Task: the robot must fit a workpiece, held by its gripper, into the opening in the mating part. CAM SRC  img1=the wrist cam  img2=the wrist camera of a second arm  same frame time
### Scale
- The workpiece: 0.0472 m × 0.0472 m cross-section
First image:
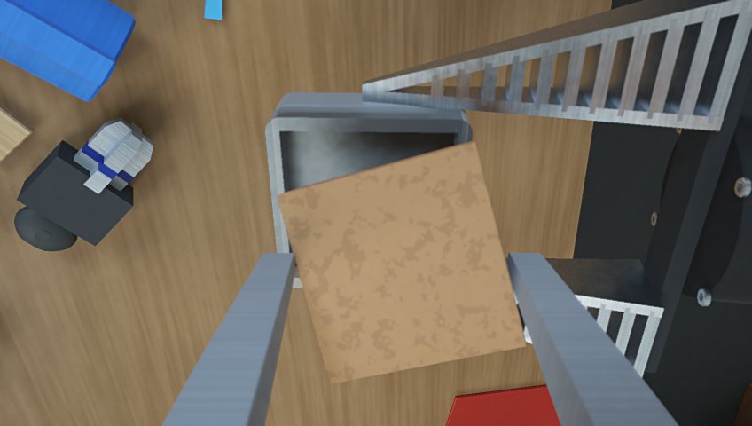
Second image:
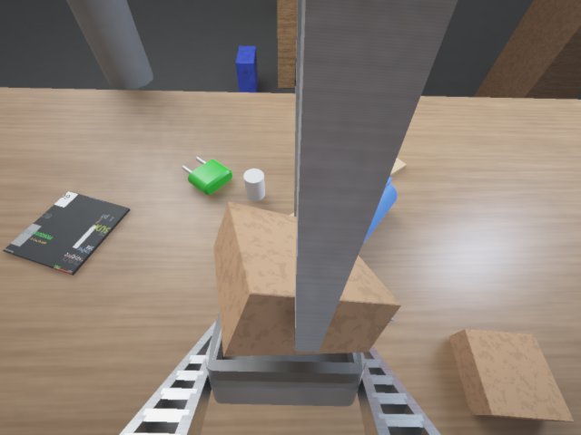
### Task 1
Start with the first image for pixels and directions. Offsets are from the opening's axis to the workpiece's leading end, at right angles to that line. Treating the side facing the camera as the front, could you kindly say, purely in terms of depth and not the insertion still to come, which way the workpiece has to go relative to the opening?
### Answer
Toward the front

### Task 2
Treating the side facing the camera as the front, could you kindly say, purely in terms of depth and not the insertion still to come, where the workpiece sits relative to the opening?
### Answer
Behind it

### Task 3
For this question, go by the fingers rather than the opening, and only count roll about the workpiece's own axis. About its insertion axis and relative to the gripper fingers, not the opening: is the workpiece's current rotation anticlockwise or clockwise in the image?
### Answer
anticlockwise

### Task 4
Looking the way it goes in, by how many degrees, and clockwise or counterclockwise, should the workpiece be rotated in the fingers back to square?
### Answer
It should be rotated 15.4° clockwise back to square.

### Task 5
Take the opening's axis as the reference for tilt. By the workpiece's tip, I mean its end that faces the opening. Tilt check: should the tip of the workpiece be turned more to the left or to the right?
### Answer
left

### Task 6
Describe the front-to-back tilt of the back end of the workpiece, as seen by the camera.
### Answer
Leaning toward the camera

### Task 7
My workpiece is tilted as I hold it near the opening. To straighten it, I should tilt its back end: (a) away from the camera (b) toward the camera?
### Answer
a

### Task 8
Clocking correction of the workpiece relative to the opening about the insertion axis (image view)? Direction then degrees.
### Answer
CW 17.5 deg

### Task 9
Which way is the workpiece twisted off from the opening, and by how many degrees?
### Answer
Counterclockwise, 17.5°

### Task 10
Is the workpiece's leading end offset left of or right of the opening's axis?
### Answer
right
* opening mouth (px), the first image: [368, 210]
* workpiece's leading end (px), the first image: [408, 250]
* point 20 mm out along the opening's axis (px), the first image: [366, 247]
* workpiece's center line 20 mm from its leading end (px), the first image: [399, 268]
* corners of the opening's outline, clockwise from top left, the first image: [279, 130], [458, 132], [447, 280], [291, 277]
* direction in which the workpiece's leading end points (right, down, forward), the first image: [0.17, -0.14, 0.98]
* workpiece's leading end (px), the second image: [282, 294]
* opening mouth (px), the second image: [286, 305]
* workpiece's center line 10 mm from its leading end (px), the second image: [293, 273]
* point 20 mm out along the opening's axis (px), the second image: [287, 270]
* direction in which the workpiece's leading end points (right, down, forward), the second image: [-0.37, 0.86, 0.36]
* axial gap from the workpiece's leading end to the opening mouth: 18.8 mm
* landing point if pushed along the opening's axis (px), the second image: [282, 328]
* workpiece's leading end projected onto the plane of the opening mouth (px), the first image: [406, 216]
